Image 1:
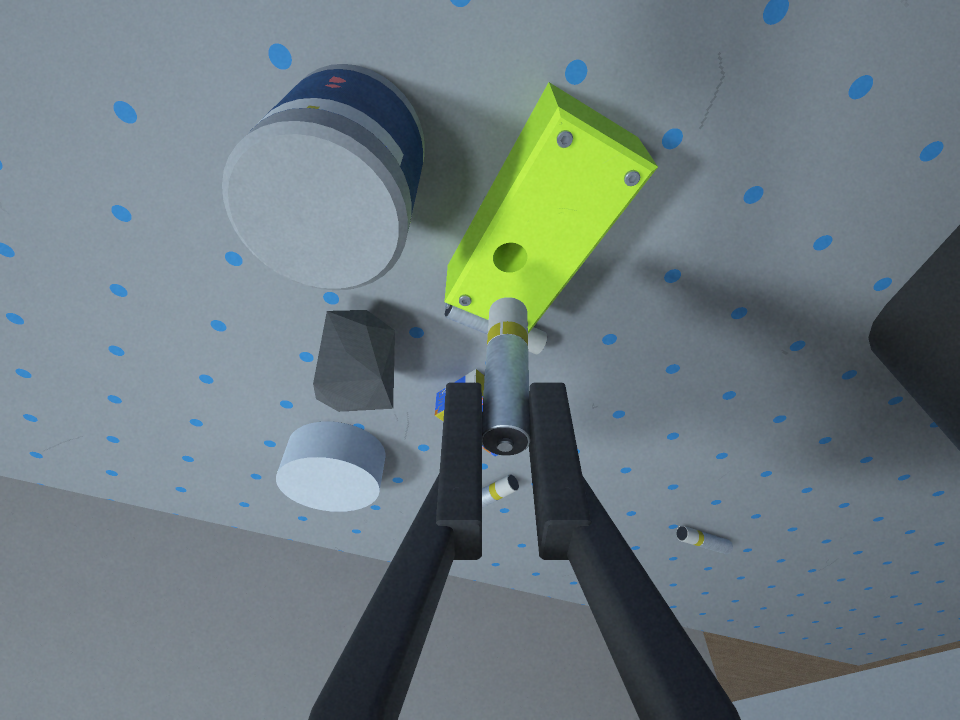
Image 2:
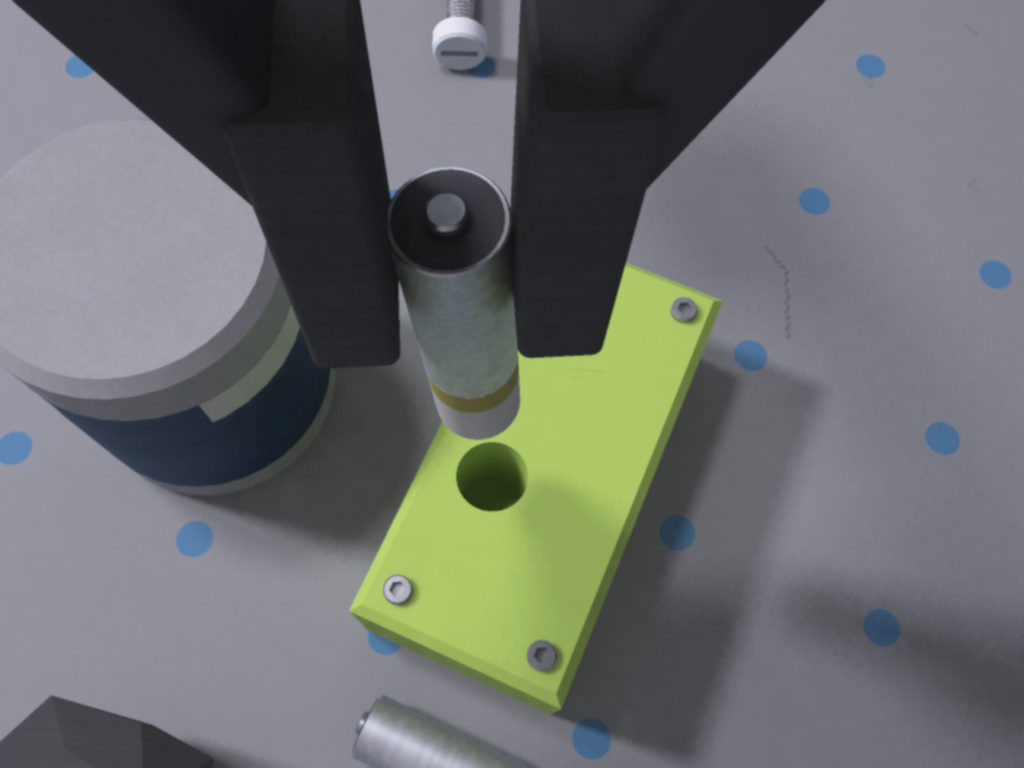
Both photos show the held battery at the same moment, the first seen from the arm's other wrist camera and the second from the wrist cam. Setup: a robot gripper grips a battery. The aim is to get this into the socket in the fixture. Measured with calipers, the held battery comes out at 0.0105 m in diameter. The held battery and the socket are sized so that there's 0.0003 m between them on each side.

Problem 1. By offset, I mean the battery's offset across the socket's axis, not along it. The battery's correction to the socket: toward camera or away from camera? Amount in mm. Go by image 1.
Away from camera, 1.7 mm.
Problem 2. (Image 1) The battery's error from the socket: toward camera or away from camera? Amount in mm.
Toward camera, 1.7 mm.
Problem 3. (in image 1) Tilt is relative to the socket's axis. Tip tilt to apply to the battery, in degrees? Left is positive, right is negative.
+3°
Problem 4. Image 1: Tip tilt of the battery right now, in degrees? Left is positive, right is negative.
-3°
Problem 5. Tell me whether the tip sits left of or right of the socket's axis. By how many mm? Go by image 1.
1.8 mm left
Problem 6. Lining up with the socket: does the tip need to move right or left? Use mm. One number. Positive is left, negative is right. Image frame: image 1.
-1.8
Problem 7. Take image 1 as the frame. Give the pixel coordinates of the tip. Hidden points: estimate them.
(508, 311)
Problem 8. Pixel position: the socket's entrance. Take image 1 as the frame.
(510, 257)
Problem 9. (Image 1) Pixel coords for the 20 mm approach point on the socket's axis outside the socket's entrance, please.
(513, 294)
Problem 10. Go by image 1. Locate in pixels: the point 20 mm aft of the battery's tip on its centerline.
(507, 362)
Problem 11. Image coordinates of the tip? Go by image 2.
(478, 401)
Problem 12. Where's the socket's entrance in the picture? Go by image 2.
(492, 476)
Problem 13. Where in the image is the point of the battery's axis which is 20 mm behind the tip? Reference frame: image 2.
(467, 336)
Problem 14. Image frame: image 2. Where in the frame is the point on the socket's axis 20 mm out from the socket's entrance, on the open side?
(493, 436)
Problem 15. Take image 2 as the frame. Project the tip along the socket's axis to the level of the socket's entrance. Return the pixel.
(478, 467)
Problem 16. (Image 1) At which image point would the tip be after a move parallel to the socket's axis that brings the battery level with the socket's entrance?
(504, 253)
